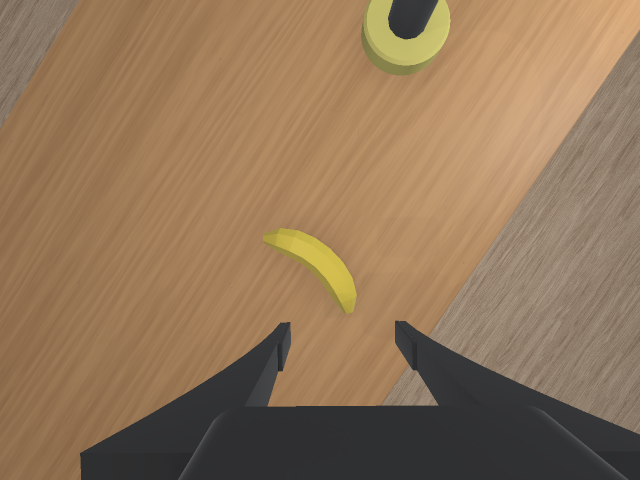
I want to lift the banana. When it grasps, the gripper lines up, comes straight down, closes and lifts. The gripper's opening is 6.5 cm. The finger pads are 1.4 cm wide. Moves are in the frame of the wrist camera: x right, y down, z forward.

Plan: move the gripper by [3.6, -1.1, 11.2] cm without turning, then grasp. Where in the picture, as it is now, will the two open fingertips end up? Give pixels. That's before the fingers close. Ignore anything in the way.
[336, 284] and [398, 283]

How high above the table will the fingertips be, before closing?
1.9 cm

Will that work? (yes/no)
no
